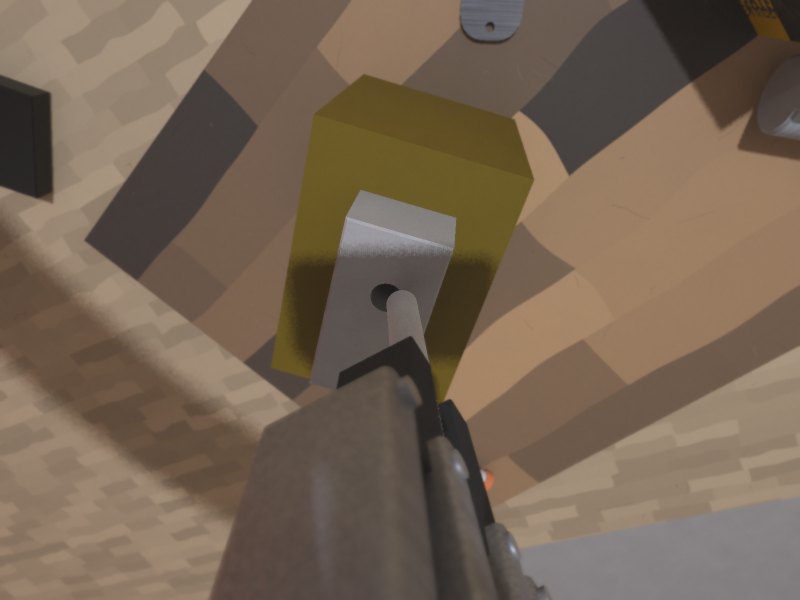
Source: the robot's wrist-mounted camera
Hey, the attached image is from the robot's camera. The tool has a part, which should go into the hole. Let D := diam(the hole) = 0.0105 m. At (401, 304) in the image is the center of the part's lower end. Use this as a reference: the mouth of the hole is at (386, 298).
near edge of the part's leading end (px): (404, 290)
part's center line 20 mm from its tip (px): (406, 335)
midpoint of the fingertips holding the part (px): (405, 400)
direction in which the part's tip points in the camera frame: [-0.06, -0.42, 0.90]
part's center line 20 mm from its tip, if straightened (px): (393, 341)
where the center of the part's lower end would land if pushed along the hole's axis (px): (404, 292)
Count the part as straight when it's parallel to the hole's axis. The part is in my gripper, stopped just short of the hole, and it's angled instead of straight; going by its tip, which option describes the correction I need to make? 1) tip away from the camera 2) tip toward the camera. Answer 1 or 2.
2
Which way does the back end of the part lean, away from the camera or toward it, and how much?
Toward the camera, 7 degrees.
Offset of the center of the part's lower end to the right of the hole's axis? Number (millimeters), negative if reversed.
5.1
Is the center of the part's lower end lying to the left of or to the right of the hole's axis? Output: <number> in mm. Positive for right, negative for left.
5.1
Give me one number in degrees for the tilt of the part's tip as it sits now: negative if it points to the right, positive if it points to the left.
+9°
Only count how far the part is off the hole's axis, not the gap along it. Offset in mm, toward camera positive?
3.5 mm
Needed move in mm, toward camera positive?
-3.5 mm
